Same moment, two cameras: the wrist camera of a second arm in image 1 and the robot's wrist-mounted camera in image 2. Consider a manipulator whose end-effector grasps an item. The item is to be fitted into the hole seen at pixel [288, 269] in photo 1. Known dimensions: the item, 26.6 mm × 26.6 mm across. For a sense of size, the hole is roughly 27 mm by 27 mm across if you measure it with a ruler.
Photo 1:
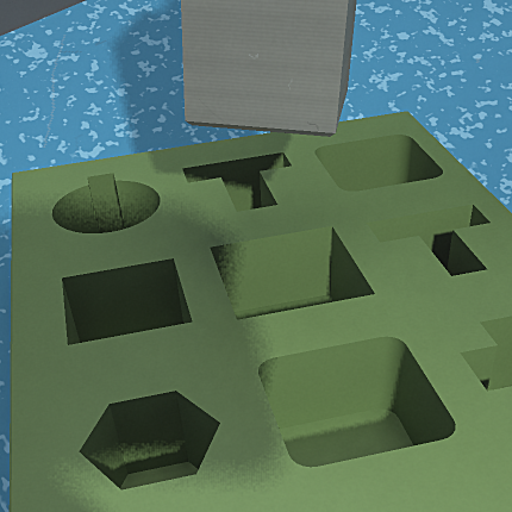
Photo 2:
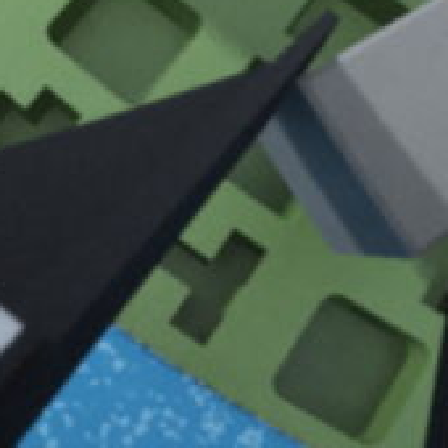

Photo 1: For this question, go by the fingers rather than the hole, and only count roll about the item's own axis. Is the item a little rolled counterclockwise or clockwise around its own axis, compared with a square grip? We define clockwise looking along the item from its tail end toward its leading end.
clockwise
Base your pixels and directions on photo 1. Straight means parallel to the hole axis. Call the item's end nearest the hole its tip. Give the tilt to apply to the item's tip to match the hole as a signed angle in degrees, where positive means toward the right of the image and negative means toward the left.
+5°
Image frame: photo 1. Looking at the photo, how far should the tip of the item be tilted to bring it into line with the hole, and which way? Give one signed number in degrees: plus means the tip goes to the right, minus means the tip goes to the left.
5°
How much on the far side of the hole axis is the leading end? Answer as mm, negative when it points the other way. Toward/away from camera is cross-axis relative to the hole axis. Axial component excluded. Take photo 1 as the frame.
+13
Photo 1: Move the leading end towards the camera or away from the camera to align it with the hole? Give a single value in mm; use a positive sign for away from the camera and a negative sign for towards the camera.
-13
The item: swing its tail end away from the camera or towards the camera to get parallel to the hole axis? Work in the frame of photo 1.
towards
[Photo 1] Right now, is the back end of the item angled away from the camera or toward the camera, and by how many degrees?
Away from the camera, 5 degrees
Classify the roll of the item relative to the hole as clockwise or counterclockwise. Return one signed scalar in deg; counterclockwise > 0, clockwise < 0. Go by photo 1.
-23
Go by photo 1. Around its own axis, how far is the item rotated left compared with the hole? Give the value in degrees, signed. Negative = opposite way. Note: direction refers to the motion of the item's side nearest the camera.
+23
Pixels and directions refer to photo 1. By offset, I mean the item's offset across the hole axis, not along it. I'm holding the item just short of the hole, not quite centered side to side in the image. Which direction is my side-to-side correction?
Rightward.
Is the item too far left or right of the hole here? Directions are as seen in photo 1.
left
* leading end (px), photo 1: (271, 109)
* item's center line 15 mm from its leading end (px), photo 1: (274, 20)
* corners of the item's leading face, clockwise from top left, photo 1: (220, 86), (341, 96), (330, 136), (191, 125)
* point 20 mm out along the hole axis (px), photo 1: (285, 174)
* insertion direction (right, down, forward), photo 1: [0.06, 0.71, 0.70]
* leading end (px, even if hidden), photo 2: (350, 154)
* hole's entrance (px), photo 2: (273, 138)
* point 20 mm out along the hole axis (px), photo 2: (287, 116)
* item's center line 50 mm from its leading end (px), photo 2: (433, 118)
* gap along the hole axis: 26 mm
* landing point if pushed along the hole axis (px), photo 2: (324, 178)
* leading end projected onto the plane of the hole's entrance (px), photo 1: (275, 235)
